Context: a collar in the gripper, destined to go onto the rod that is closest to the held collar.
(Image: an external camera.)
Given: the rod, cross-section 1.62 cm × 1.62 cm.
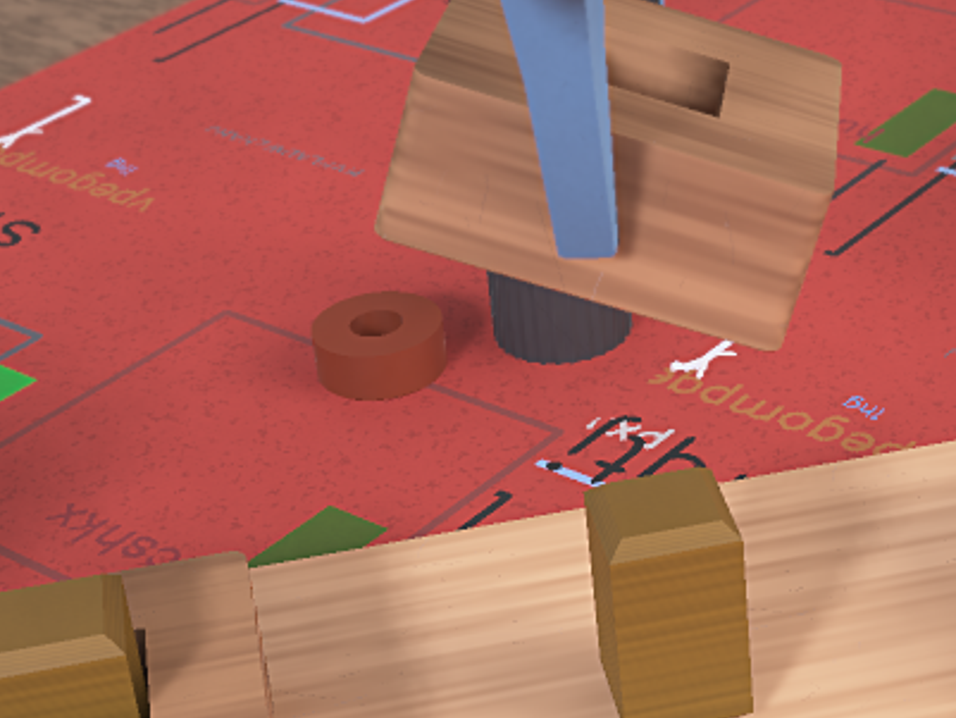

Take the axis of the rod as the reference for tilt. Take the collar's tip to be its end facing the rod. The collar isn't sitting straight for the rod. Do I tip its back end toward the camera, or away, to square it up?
Toward
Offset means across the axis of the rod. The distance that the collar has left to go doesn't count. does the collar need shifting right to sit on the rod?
yes
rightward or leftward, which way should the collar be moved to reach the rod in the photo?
rightward
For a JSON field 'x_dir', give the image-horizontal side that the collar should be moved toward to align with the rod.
right
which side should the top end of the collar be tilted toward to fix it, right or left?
left
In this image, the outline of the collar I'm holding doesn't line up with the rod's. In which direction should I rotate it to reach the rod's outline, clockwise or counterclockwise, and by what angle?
Counterclockwise, 18°.
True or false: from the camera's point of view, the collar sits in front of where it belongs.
False
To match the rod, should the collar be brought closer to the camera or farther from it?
Closer
